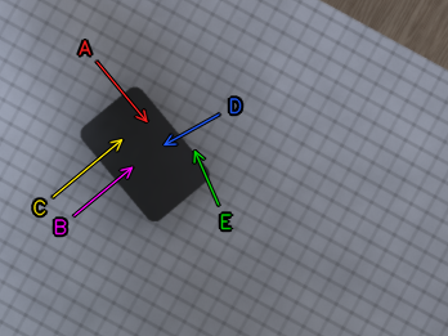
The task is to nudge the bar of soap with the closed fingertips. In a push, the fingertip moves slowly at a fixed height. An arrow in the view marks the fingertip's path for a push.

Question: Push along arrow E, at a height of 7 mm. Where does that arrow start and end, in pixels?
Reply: From (218, 205) to (195, 151)

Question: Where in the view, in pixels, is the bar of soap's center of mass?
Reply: (145, 155)

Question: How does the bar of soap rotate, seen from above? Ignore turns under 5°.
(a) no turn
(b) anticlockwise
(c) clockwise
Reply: b
